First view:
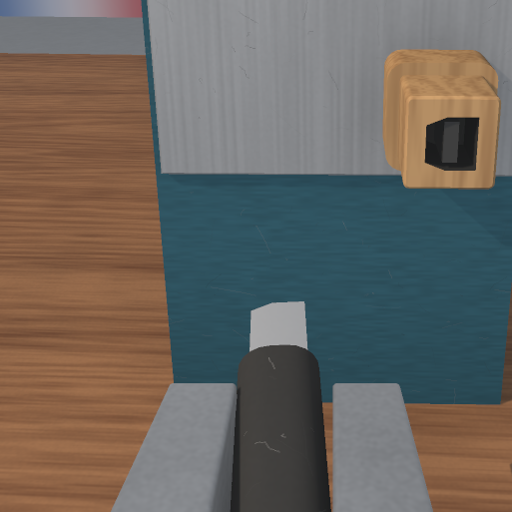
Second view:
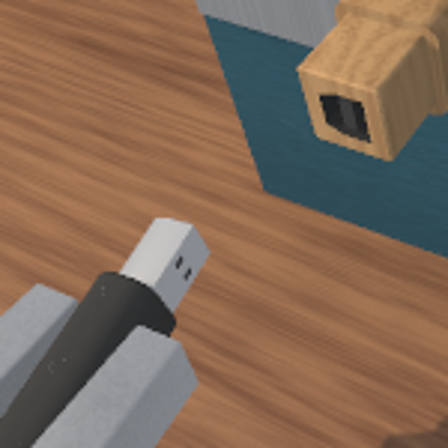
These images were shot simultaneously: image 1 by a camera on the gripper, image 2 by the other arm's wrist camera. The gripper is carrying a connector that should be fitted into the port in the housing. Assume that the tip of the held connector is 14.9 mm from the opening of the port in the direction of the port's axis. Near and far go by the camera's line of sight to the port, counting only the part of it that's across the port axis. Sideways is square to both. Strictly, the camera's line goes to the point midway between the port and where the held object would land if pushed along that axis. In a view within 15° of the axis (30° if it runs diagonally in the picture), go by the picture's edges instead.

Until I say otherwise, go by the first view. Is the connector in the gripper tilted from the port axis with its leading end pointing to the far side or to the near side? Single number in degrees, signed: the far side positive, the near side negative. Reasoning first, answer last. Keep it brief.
If it were straight, the connector would be seen about 33° from end-on
It's seen about 40° from end-on
Its tail end leans 40 - 33 = 7° to the far side, so its leading end points to the near side
So: -7
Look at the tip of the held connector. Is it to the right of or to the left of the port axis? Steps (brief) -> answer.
Leading end at [278, 324], port at [451, 144]
Gap along the axis ≈ 14.9 mm
Pushed straight in, it lands at [286, 272]
Its miss has a component of 172.9 px left
Scale that way ≈ 6.57 px/mm
Offset = 172.9 / 6.57 = 26.3 mm
So: Left
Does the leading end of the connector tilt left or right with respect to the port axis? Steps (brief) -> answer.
Leading end at [278, 324]
20 mm back along its center line: [280, 438]
If it were straight, that would be at [263, 422]
The difference has a component of 14.2 px right
At about 8.73 px/mm, that's 14.2 / 8.73 = 1.6 mm
Its tail end leans asin(1.6 / 20) = 5° that way, so its leading end points left
So: Left
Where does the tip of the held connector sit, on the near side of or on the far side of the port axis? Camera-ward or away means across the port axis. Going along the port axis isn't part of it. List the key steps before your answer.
The first view: leading end at [278, 324], port at [451, 144]
The second view: leading end at [183, 232], port at [344, 116]
Let g be the gap along the axis, d the offset away from the first view's camera, and s the offset to the right in the first view
s ≈ -26.3 mm
In the first view it looks 14.2 mm out along the axis: 0.35 g + 0.88 d + 0.31 s = 14.2
In the second view it looks 29.7 mm out along the axis: 0.84 g + 0.41 d - 0.35 s = 29.7
Solving: g = 14.9 mm, d = 19.5 mm
So: Far side
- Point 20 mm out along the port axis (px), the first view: [473, 197]
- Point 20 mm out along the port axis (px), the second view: [261, 215]
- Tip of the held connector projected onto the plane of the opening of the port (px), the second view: [241, 167]
